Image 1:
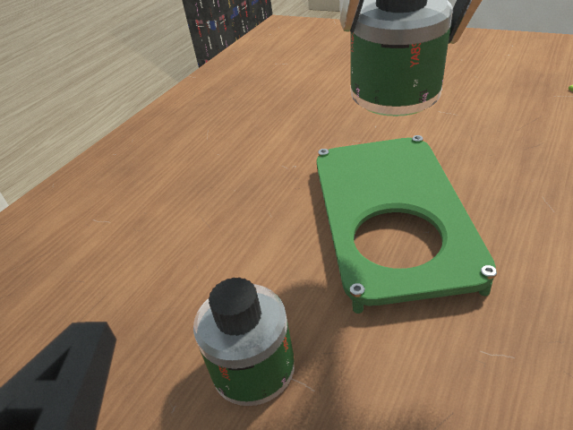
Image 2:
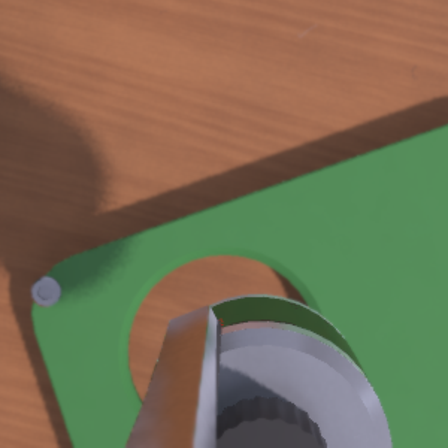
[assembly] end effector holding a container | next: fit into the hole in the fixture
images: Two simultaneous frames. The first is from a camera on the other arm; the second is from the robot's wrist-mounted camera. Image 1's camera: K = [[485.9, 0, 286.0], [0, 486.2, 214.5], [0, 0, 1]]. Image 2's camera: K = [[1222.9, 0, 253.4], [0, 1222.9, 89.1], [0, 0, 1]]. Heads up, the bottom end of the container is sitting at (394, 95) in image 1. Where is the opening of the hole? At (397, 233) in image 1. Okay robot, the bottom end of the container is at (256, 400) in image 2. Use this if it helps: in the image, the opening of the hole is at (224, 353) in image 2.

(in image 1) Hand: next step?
Move the container 3.2 mm to the right and 3.8 mm nearer to the camera. Then push it straight in.
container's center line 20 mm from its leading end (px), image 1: (398, 48)
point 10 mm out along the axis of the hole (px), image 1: (398, 218)
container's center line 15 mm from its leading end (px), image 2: (259, 422)
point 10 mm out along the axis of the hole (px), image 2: (225, 360)
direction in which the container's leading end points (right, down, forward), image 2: [-0.02, 0.02, 1.00]
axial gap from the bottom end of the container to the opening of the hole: 73.5 mm
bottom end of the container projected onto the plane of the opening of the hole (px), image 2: (239, 337)
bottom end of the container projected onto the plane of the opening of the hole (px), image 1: (391, 228)

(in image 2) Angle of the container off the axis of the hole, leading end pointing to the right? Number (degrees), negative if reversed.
+1.6

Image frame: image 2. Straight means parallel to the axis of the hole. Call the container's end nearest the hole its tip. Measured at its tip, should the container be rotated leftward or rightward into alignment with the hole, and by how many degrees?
Leftward, 1.6°
